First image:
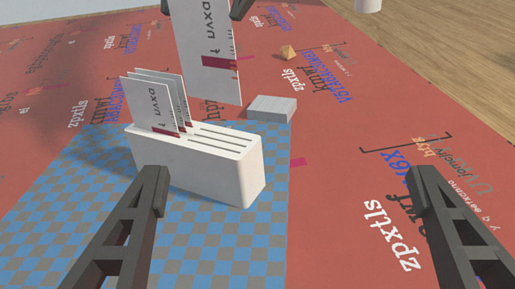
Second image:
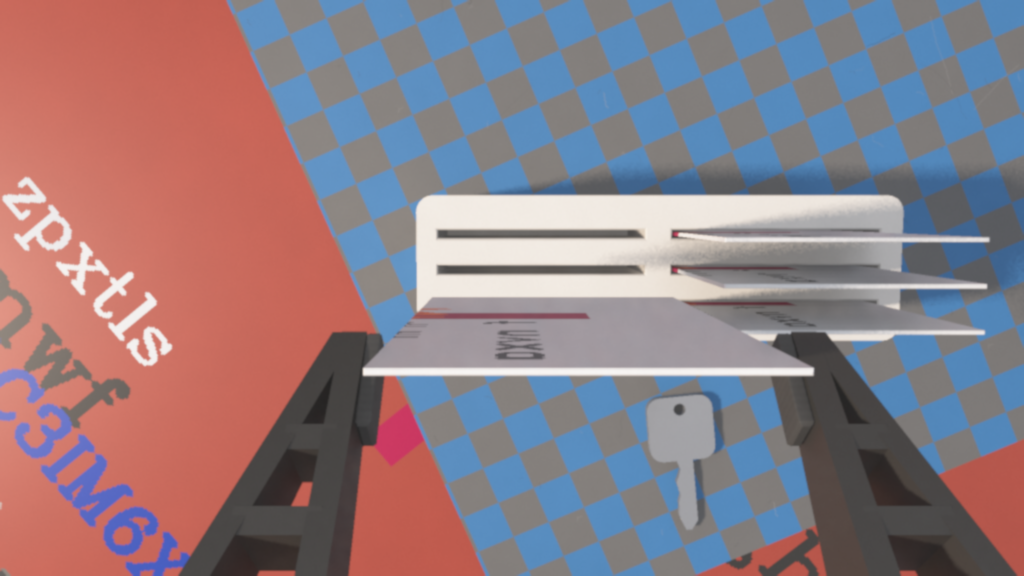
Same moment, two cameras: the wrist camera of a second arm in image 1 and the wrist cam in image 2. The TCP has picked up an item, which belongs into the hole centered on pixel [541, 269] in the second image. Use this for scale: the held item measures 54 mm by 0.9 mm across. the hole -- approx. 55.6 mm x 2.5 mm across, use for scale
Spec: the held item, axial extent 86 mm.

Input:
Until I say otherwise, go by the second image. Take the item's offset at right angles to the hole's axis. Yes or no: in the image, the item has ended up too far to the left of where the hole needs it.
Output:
No
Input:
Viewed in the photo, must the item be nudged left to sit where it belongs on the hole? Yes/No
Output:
Yes
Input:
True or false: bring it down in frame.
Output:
False
